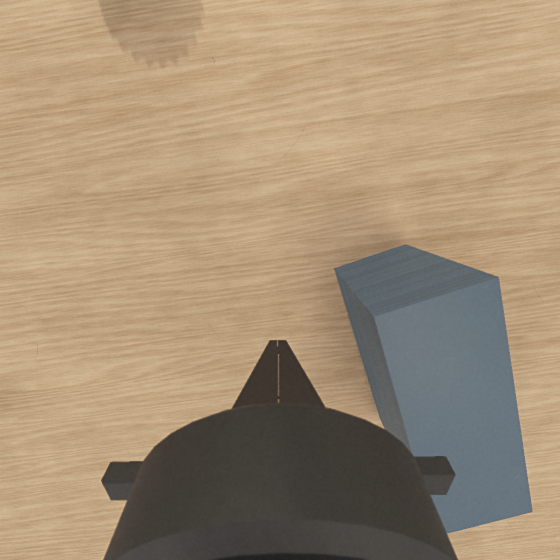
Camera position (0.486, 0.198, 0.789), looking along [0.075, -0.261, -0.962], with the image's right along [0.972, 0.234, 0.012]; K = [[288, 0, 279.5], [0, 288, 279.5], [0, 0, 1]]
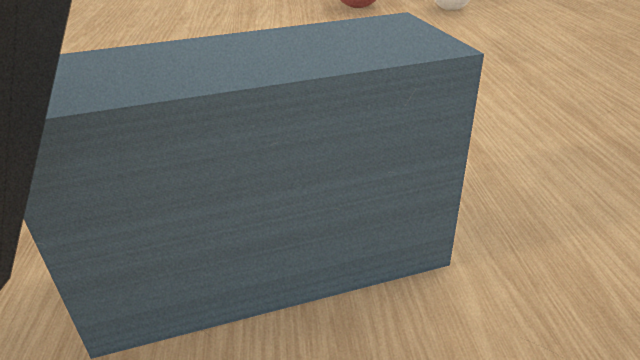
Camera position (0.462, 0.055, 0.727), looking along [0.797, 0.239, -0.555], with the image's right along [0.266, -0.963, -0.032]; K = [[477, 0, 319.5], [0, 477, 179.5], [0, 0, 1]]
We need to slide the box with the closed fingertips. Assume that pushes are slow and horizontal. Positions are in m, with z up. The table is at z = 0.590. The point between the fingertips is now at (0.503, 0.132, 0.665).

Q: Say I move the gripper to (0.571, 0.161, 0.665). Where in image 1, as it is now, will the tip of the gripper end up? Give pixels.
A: (434, 321)

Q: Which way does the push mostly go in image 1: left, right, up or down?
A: right

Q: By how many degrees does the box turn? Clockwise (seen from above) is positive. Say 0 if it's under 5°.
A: 21
